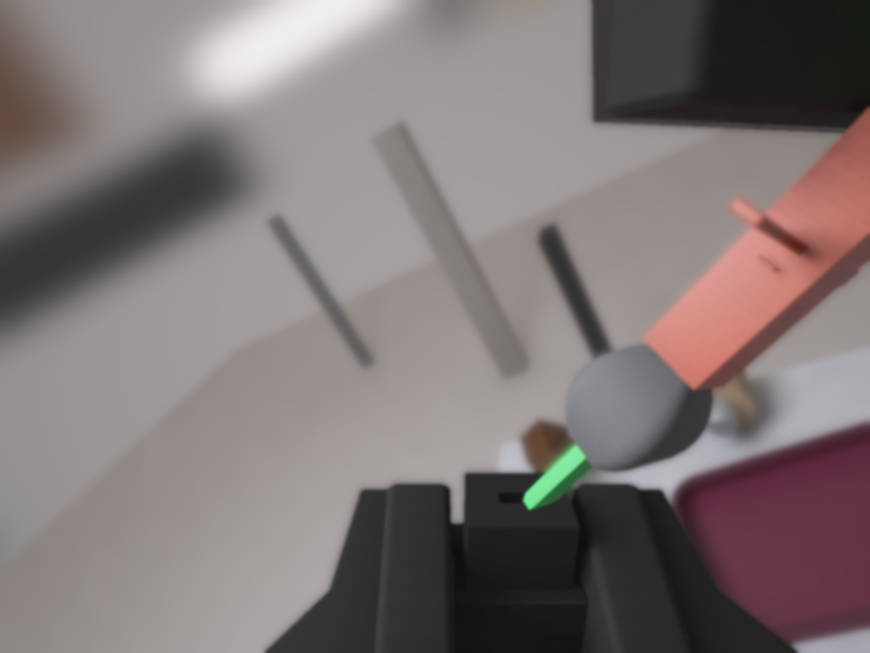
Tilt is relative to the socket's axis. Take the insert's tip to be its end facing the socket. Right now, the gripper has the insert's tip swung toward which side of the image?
Left

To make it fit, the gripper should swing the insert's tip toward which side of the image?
Right

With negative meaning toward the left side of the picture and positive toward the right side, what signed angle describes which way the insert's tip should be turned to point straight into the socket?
+32°

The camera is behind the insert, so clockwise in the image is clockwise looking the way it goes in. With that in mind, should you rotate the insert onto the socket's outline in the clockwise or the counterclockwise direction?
Rotate it in the clockwise direction.

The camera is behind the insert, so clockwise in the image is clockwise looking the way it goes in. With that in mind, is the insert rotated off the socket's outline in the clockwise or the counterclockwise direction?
It's rotated off in the counterclockwise direction.

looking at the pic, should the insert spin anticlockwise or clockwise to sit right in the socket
clockwise

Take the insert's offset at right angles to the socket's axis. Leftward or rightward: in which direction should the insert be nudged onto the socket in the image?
Leftward

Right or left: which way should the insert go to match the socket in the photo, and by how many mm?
Left, 1.7 mm

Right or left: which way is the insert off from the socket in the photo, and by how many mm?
Right, 1.7 mm

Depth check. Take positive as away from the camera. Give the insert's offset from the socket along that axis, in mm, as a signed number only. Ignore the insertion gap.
-10.2

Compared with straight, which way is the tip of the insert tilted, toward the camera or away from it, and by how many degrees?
Away from the camera, 3°
